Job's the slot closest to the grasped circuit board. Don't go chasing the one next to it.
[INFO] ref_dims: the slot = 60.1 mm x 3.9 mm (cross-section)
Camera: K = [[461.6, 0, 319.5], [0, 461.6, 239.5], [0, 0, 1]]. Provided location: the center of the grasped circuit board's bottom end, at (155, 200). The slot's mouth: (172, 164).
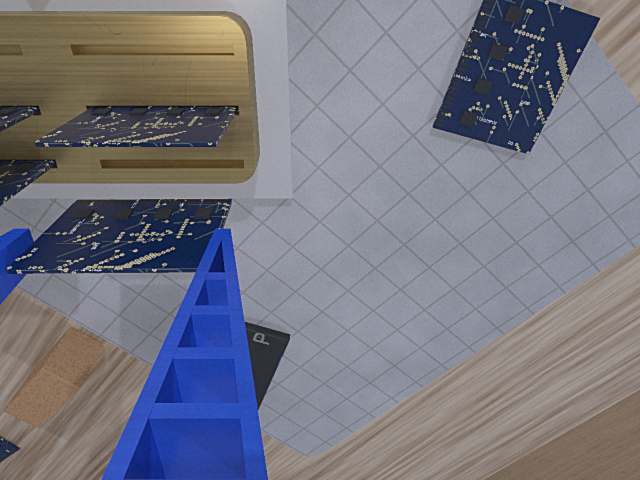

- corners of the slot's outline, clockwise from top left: (99, 159), (243, 159), (244, 168), (101, 168)
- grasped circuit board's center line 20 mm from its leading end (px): (137, 226)
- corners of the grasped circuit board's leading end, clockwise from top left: (79, 199), (229, 198), (230, 202), (80, 203)
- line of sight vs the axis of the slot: 27 deg
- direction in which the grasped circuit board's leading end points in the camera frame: [-0.01, -0.51, 0.86]
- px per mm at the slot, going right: 2.4
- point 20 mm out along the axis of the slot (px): (157, 183)
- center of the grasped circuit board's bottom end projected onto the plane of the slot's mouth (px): (173, 174)

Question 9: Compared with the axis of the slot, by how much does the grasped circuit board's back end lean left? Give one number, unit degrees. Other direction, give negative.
-1

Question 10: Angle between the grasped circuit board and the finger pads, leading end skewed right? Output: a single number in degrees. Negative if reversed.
-1

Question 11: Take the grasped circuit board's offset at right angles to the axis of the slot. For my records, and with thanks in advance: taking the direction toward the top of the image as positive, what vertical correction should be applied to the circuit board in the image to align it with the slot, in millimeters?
+4.5 mm
